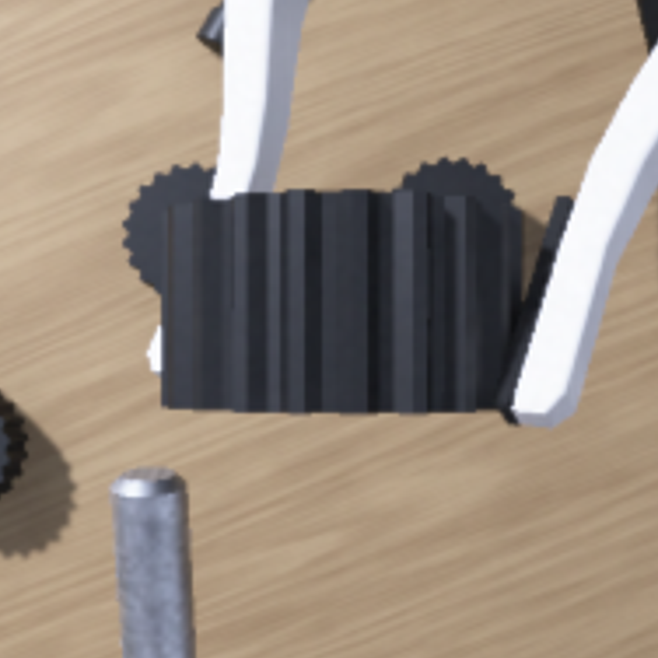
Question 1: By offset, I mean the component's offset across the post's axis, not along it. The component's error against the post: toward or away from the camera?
Toward
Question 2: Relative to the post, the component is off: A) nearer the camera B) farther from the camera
A
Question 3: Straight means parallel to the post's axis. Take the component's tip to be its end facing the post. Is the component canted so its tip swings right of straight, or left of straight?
Left
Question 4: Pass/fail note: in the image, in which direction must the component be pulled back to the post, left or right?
Left
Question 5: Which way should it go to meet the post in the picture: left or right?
Left
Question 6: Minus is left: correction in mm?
-20.0 mm
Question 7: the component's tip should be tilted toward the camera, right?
no
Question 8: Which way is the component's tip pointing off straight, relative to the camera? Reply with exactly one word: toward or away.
toward
